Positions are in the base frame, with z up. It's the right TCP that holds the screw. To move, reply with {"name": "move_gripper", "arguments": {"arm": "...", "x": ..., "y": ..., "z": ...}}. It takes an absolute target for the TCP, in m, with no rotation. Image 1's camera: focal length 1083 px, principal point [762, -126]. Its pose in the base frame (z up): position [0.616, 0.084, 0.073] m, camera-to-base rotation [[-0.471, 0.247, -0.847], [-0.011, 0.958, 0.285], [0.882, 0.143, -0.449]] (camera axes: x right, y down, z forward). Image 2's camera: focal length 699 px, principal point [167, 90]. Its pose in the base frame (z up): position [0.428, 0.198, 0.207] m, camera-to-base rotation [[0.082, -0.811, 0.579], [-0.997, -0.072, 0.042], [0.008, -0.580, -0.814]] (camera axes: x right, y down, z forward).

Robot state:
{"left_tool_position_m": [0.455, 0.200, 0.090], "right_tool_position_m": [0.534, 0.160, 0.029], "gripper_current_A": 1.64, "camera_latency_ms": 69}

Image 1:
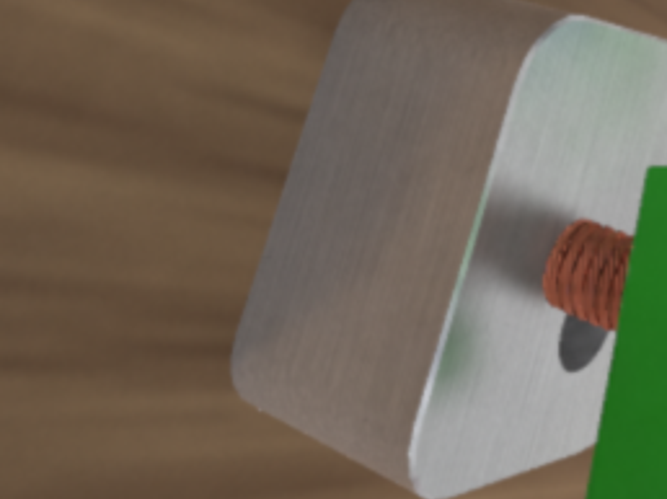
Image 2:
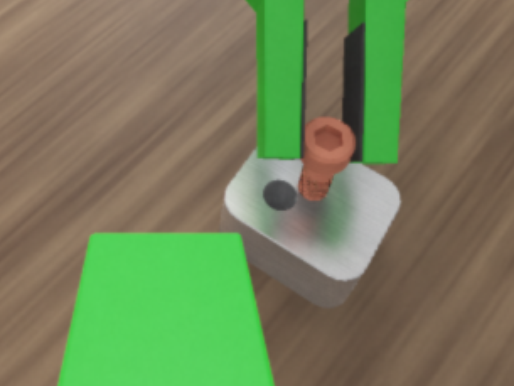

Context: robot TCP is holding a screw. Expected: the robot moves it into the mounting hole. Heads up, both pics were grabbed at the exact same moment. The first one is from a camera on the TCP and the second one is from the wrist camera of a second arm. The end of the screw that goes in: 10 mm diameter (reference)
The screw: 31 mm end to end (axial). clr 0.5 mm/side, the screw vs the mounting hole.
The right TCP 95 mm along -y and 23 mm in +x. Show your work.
Now at [0.534, 0.160, 0.029]
Move by [0.023, -0.095, 0.000]
x: 0.534 + 0.023 = 0.557
y: 0.160 - 0.095 = 0.065
z: 0.029 + 0.000 = 0.029
Answer: {"name": "move_gripper", "arguments": {"arm": "right", "x": 0.557, "y": 0.065, "z": 0.029}}
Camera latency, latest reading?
69 ms
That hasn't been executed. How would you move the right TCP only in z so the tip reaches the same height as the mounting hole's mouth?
{"name": "move_gripper", "arguments": {"arm": "right", "x": 0.534, "y": 0.160, "z": 0.029}}
